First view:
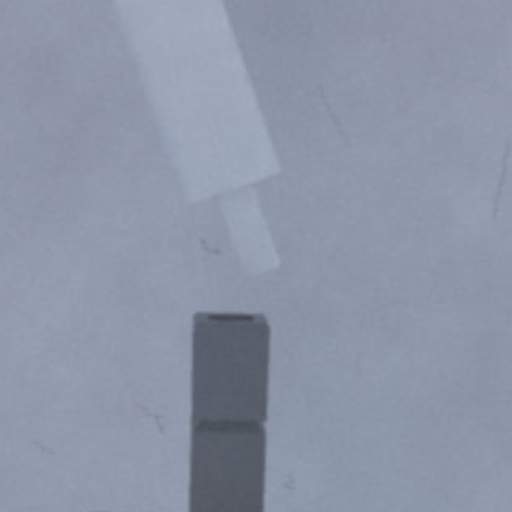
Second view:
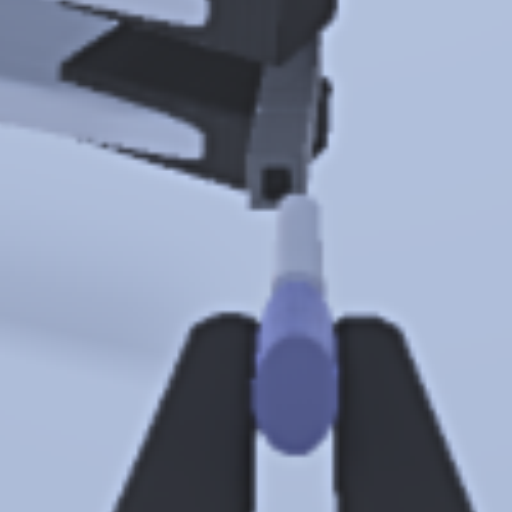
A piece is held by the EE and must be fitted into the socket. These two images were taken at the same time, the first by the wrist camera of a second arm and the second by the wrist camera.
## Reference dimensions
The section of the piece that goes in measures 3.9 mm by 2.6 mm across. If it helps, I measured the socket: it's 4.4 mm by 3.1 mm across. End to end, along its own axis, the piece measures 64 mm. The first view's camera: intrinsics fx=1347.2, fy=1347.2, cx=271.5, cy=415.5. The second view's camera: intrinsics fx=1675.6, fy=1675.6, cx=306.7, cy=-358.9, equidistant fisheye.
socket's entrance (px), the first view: (230, 317)
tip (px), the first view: (262, 271)
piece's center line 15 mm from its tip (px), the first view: (209, 122)
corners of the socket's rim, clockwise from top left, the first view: (207, 314), (252, 315), (254, 321), (208, 320)
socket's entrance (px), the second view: (276, 183)
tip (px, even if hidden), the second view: (297, 229)
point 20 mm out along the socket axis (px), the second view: (259, 286)
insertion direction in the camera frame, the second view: [0.06, -0.20, 0.98]
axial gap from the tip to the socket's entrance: 4.2 mm
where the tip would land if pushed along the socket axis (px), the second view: (300, 208)
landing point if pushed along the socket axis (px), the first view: (260, 313)
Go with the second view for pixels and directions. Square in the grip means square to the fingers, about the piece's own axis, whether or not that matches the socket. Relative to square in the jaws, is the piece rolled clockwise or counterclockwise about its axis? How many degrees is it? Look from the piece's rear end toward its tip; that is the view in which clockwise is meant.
Can't tell exactly from this view: somewhere between 12° clockwise and 20° counterclockwise. I'd look again from closer, or from another side.
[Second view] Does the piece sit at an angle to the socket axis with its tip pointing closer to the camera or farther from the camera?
farther
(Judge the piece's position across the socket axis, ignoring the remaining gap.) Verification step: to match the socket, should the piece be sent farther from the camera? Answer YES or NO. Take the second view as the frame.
NO
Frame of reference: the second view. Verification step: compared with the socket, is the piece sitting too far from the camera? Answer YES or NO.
YES
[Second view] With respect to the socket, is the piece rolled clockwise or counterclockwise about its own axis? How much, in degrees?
Can't tell exactly from this view: somewhere between 15° clockwise and 18° counterclockwise. I'd look again from closer, or from another side.
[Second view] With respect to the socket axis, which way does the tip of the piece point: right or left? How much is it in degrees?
1° left
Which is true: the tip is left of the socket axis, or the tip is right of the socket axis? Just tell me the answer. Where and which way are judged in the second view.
right
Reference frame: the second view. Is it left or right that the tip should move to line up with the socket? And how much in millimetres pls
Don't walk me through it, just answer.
2.9 mm left
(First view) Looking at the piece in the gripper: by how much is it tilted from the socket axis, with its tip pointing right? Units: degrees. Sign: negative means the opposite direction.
21
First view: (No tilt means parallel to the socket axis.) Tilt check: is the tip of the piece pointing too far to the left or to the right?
right
